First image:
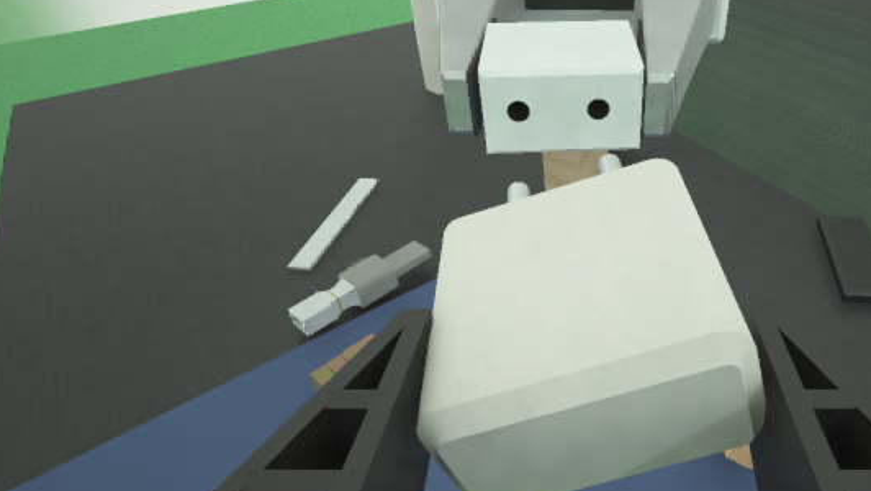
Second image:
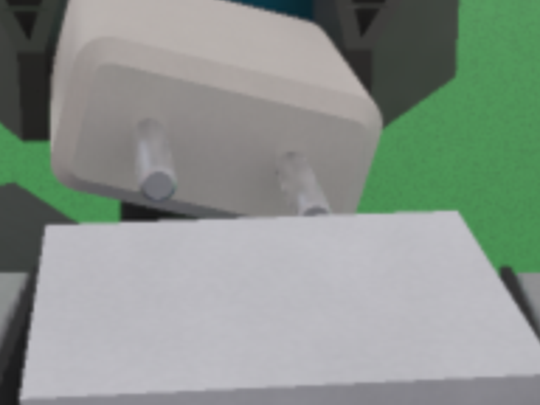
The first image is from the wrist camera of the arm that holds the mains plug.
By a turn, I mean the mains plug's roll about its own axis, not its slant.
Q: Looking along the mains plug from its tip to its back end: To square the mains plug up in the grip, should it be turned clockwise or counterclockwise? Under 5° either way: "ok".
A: Counterclockwise
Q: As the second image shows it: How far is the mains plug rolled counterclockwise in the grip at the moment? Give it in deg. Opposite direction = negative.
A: -16
